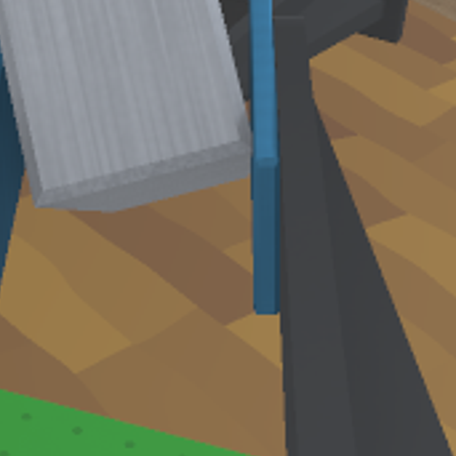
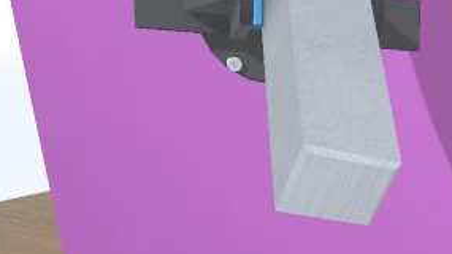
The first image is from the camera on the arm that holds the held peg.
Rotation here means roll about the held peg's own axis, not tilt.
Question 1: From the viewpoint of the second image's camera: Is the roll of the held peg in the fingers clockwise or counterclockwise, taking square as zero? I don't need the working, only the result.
Clockwise
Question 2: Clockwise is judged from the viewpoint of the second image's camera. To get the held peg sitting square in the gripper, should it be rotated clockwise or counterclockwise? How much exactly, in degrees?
Counterclockwise, 13°
